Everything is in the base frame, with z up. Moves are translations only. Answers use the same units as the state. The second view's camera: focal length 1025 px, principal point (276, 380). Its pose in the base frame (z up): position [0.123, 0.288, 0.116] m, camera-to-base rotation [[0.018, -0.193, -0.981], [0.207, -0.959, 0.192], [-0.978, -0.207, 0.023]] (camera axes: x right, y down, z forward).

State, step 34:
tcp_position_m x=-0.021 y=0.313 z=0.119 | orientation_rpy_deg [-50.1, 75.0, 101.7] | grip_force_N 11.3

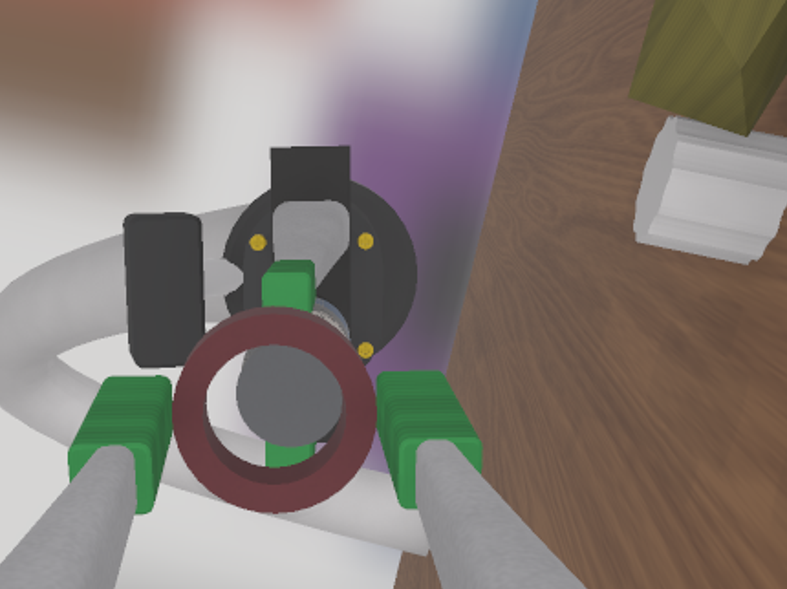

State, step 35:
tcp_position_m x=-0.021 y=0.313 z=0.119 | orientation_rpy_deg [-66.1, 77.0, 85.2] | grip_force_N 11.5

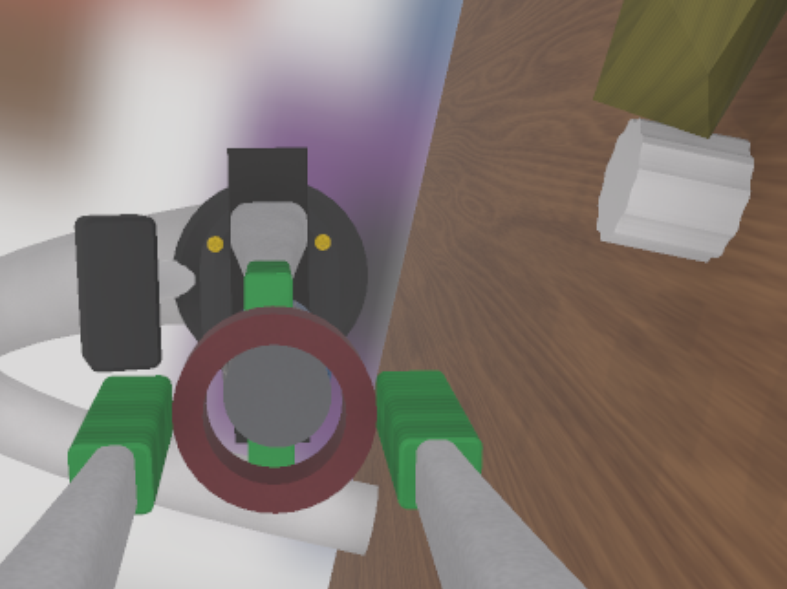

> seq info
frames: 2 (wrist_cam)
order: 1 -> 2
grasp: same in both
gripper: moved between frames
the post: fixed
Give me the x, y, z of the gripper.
x=-0.021 y=0.313 z=0.119
